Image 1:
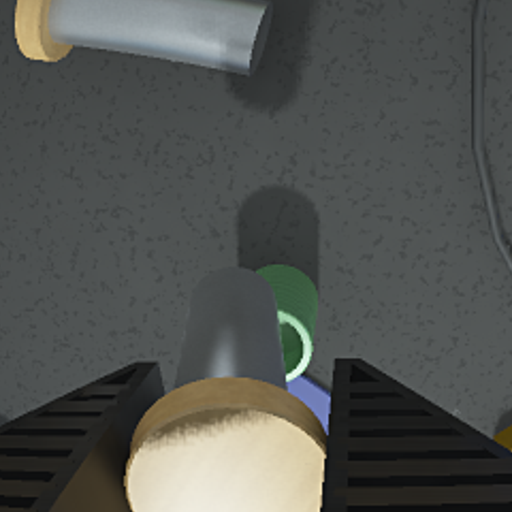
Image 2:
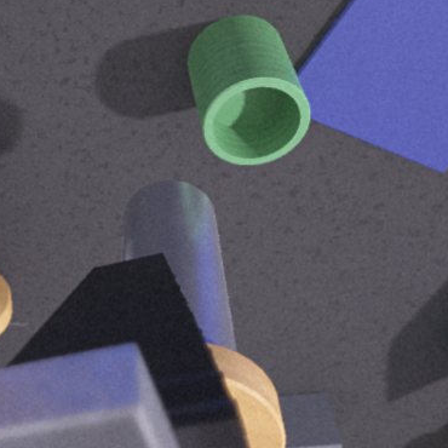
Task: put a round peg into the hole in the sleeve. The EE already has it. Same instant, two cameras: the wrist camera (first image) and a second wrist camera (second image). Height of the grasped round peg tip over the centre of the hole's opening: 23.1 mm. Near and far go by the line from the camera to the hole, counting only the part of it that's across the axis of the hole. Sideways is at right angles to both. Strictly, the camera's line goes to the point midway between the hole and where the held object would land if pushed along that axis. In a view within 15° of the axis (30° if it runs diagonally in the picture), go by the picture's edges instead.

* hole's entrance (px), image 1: (267, 347)
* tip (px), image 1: (233, 308)
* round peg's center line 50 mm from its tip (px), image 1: (230, 436)
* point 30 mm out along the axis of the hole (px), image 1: (252, 409)
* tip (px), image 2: (168, 219)
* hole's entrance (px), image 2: (256, 124)
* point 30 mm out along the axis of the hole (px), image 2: (282, 205)
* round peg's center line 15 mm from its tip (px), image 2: (171, 258)
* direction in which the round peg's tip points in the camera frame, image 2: [0.08, -0.54, 0.84]
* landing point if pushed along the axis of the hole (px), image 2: (159, 157)
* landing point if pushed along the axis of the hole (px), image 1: (248, 269)
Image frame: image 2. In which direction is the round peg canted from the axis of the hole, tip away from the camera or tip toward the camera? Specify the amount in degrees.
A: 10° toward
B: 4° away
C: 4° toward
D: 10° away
D
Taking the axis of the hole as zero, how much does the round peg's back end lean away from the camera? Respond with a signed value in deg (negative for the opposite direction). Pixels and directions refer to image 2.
-10
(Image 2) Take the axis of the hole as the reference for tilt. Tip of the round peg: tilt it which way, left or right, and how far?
2° to the left
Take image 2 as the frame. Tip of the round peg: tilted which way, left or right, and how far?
2° to the right
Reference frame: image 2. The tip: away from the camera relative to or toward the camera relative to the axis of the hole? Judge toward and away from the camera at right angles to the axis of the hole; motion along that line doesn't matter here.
away
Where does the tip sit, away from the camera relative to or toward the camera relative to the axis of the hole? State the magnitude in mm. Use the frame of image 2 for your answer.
away, 3.3 mm
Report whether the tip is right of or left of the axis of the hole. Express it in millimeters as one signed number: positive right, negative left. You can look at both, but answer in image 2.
-24.6
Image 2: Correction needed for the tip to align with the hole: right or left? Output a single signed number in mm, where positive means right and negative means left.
24.6
